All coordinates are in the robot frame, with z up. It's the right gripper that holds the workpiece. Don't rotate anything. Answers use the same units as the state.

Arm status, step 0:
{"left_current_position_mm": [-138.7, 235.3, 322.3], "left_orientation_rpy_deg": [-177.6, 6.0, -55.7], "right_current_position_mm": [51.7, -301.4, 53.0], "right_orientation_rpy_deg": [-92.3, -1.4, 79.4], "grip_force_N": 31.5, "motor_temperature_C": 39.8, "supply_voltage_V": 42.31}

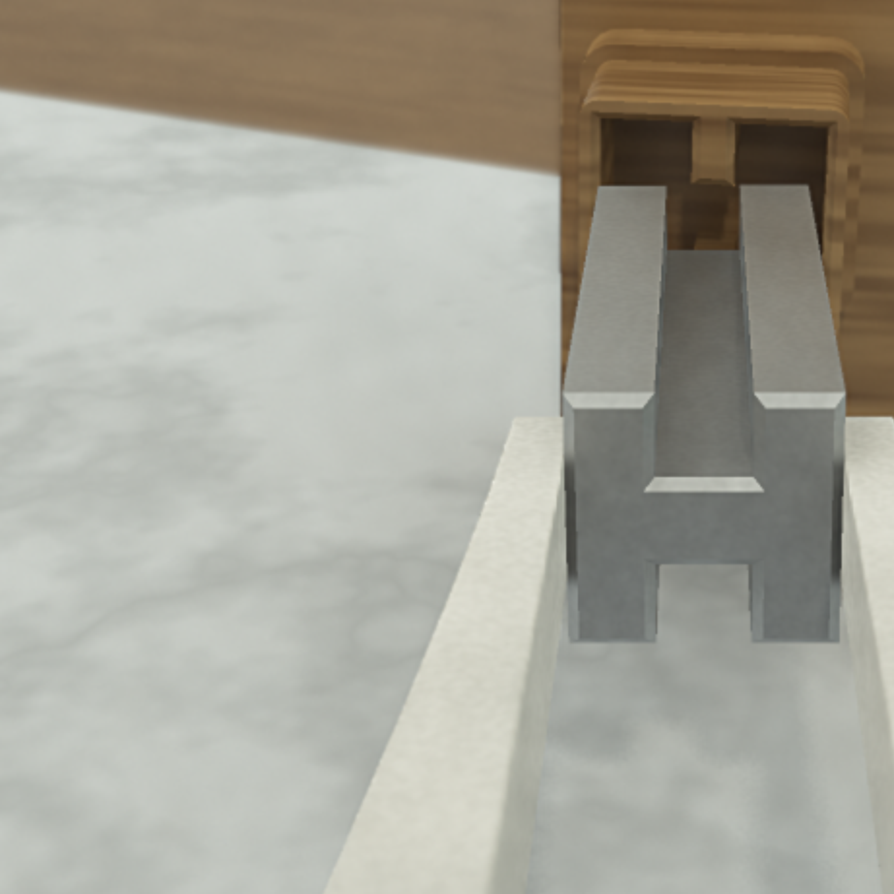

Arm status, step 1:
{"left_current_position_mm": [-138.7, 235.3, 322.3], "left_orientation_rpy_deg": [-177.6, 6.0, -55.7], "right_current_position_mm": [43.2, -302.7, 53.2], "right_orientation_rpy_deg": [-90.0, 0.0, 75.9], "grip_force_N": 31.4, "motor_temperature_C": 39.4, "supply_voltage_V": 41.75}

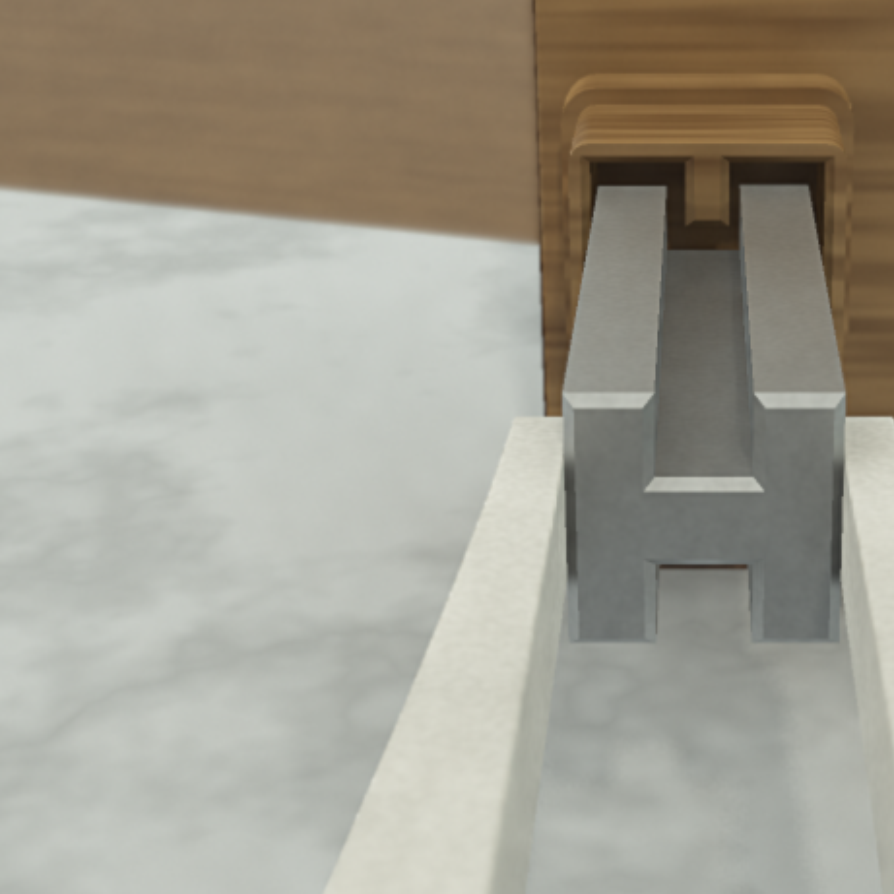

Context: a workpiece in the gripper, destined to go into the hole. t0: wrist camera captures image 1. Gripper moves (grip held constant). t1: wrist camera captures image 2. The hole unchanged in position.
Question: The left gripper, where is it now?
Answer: [-138.7, 235.3, 322.3]
